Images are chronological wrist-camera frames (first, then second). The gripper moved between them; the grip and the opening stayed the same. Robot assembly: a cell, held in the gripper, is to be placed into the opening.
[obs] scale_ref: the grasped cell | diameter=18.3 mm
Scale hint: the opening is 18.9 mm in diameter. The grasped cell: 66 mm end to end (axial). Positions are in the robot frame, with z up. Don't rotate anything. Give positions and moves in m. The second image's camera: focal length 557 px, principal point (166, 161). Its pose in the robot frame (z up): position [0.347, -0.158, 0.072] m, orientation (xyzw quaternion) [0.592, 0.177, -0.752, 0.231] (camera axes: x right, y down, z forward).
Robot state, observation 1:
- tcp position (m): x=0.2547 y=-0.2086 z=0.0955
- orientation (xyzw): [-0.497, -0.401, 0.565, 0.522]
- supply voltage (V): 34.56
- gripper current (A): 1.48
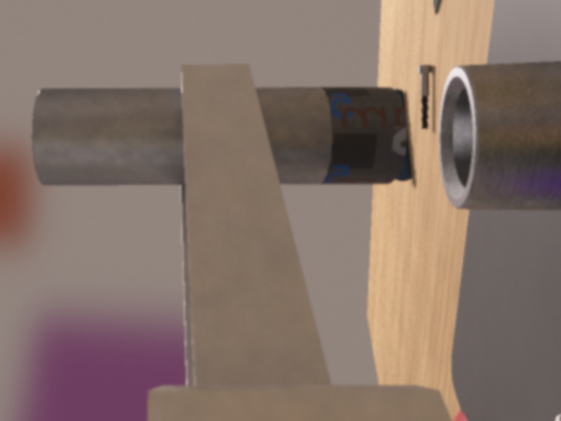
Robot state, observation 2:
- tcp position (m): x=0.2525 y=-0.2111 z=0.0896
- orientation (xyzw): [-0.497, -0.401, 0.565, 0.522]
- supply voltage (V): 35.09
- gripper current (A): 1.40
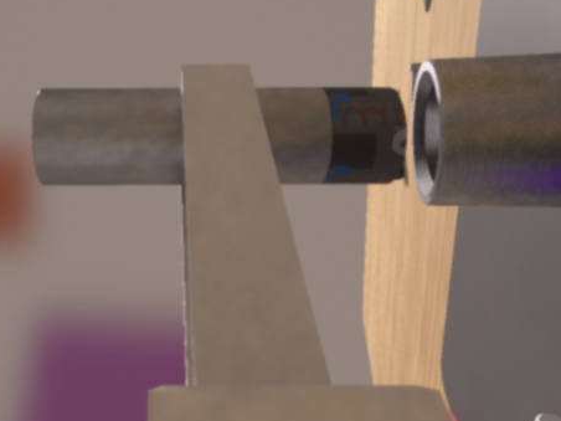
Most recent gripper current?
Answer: 1.40 A

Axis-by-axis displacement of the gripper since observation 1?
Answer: x=-0.0022 y=-0.0025 z=-0.0059
